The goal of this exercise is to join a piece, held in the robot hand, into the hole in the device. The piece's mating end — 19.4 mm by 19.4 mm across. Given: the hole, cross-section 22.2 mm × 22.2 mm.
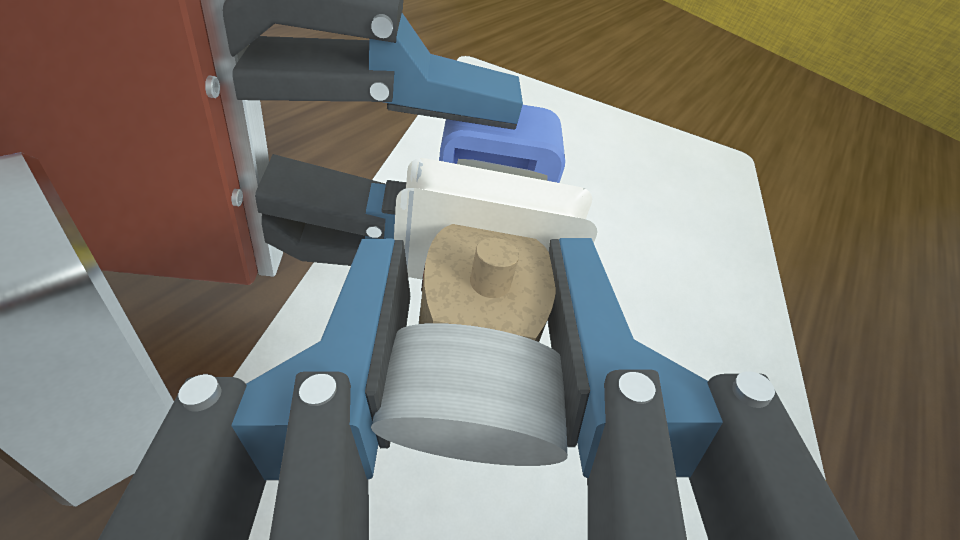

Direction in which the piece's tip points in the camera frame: [0.08, -0.66, 0.75]
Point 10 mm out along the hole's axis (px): (488,210)
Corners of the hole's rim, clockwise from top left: (454,147), (537,160), (520,222), (446,211)
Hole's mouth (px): (489,187)
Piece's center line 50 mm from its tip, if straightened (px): (488,370)
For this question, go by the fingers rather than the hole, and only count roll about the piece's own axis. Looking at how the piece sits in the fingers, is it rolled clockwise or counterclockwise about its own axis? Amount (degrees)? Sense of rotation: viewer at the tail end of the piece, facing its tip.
Clockwise, 9.2°
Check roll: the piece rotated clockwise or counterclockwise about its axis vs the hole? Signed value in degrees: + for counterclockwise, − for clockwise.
-0.5
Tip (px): (496,188)
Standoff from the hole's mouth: 16.9 mm
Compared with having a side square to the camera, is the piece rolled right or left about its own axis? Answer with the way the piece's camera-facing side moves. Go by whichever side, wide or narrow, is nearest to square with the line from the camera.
Right
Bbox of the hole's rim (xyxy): [446, 147, 537, 222]
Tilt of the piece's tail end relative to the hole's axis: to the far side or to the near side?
Near side
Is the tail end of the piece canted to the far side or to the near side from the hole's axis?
Near side
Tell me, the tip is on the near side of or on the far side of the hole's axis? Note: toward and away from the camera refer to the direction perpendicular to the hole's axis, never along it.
Near side
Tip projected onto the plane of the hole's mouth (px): (498,148)
